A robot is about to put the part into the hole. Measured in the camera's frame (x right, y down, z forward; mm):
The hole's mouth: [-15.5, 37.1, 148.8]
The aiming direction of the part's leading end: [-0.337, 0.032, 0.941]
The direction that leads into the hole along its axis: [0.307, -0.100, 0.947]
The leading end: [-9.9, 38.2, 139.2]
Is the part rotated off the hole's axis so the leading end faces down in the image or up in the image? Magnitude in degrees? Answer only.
Down, 7°
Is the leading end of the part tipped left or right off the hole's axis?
Left
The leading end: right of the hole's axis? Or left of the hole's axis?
Right
